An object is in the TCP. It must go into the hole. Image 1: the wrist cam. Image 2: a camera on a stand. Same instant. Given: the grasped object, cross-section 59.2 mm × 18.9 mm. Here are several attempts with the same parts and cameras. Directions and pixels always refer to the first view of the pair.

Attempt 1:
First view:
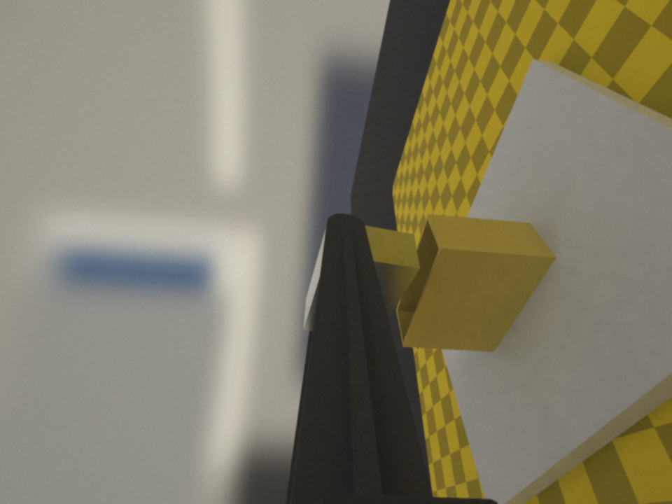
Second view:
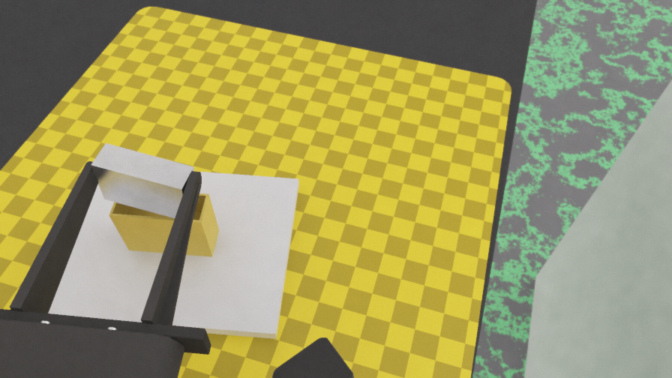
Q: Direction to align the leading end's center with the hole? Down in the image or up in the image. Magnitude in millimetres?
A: Up, 4 mm
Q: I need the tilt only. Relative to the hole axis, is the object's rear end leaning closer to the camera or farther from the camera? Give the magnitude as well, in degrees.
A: Closer, 4 degrees
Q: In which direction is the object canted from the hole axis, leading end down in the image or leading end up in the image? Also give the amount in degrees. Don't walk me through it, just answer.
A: Down, 4 degrees
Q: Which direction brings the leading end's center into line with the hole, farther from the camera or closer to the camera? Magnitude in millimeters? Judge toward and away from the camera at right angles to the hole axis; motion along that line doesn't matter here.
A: Farther, 1 mm
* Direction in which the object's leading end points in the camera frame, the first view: [0.98, 0.16, 0.15]
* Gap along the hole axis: 11 mm

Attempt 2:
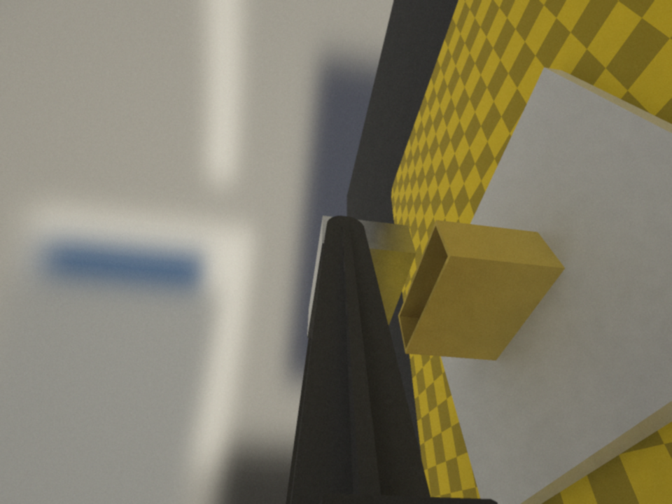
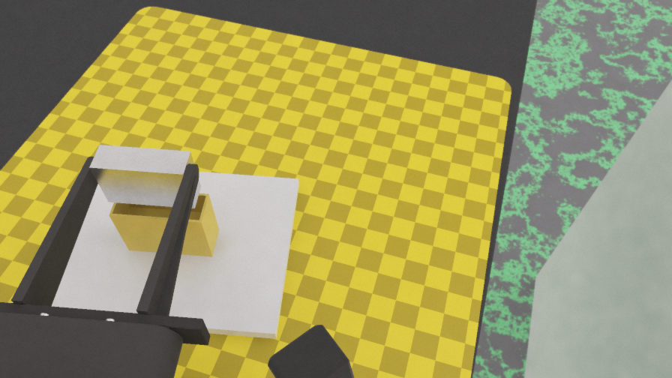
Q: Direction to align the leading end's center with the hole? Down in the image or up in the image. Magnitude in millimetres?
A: 0 mm
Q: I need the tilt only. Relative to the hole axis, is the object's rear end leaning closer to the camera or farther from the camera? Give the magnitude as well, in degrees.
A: 0 degrees
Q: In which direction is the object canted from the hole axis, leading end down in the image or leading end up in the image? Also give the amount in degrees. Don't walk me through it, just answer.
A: 0 degrees
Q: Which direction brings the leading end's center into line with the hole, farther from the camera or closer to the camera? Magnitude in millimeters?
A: 0 mm
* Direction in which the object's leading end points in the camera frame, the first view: [0.99, 0.10, 0.10]
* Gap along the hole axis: 12 mm

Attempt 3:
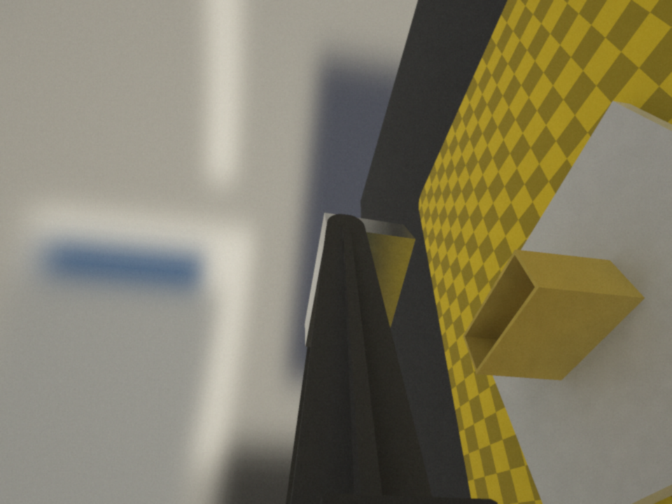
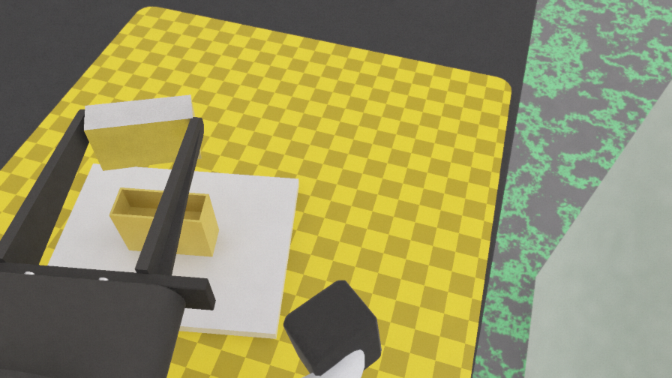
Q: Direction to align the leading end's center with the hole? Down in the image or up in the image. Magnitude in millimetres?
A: Down, 8 mm
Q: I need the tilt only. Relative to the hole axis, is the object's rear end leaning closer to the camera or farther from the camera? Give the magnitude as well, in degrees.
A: Closer, 3 degrees
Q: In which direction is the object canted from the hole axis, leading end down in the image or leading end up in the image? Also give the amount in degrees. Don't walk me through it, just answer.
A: Down, 1 degree
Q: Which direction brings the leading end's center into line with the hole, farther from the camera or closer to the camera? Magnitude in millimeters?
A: Farther, 3 mm
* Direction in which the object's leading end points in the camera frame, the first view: [0.98, 0.13, 0.15]
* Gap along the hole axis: 52 mm

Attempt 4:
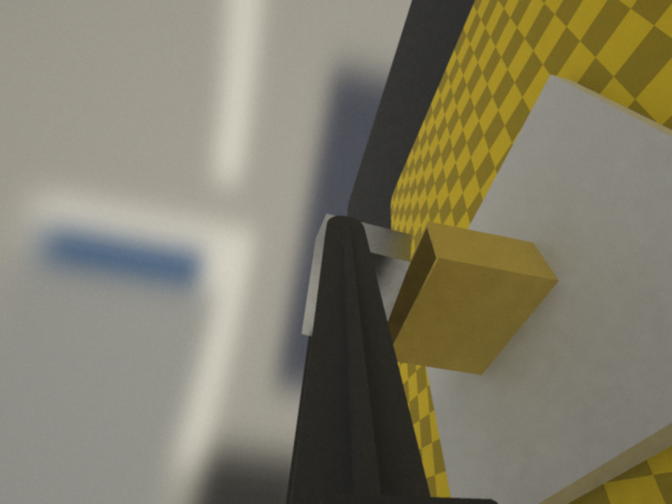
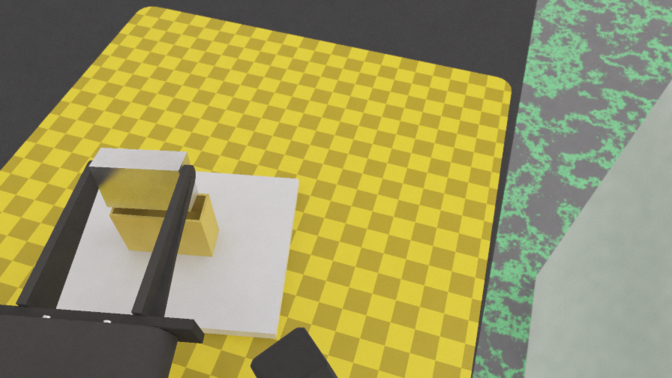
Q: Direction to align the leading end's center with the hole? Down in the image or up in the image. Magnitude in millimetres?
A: Up, 2 mm
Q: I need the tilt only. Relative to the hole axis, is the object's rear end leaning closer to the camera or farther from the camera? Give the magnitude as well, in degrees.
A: Farther, 9 degrees
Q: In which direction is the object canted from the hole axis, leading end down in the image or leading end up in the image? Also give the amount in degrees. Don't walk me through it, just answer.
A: Down, 4 degrees
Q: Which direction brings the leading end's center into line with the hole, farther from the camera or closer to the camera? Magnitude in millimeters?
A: Closer, 2 mm
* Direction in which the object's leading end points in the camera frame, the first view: [0.97, 0.24, -0.06]
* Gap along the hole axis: 5 mm

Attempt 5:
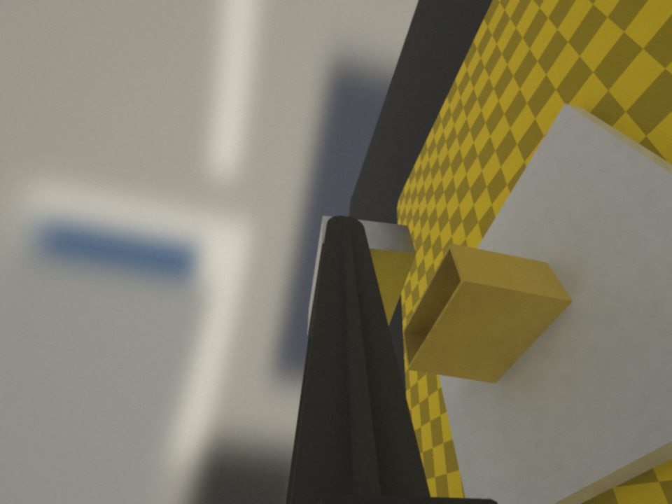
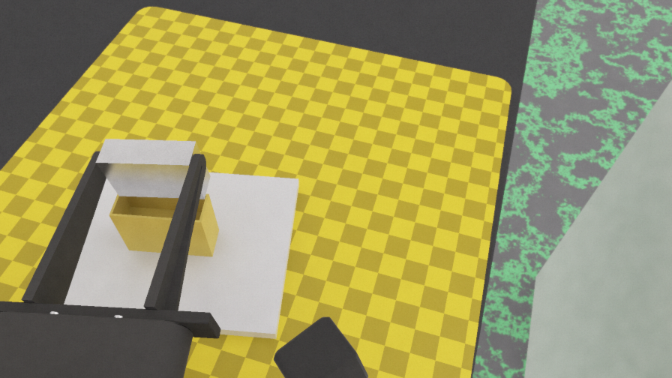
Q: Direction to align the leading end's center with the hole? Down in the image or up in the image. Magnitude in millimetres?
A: Down, 7 mm
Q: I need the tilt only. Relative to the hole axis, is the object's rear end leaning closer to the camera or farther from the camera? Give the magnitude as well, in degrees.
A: Farther, 1 degree
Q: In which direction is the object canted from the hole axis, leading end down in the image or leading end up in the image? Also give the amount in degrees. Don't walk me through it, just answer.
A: Up, 5 degrees
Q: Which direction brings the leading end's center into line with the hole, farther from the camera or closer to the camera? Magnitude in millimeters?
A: Farther, 4 mm
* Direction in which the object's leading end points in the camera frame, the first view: [0.99, 0.10, 0.10]
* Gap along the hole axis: 19 mm

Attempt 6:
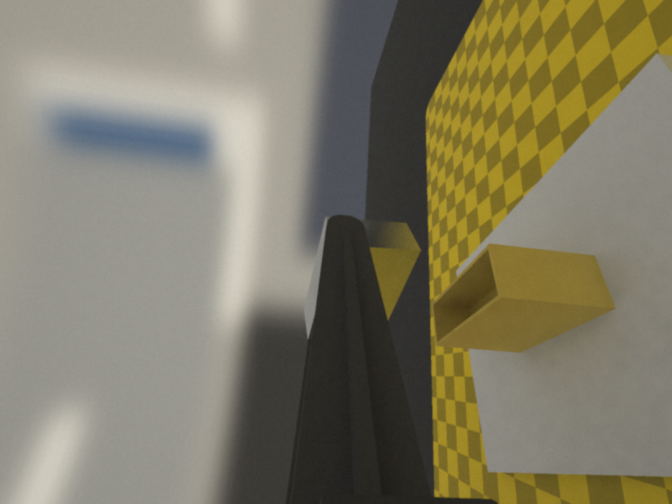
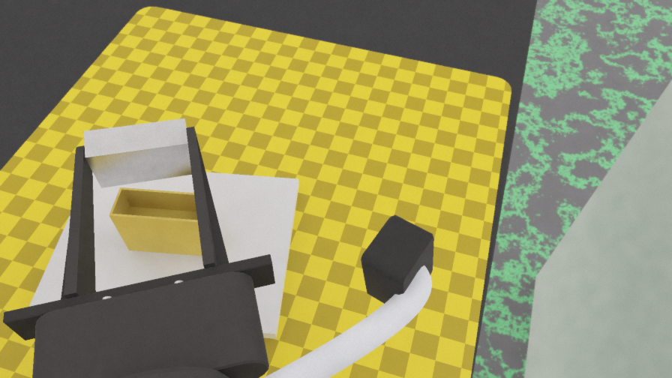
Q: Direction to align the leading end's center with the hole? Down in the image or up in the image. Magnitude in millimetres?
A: Down, 5 mm
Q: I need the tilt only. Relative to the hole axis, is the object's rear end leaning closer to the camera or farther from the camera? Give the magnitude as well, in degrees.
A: Closer, 9 degrees
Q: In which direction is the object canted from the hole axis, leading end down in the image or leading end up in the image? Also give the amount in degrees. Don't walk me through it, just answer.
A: Up, 4 degrees
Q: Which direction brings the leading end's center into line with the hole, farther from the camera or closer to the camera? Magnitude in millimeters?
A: Closer, 5 mm
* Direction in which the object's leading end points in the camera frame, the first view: [0.96, 0.05, 0.27]
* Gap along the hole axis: 32 mm
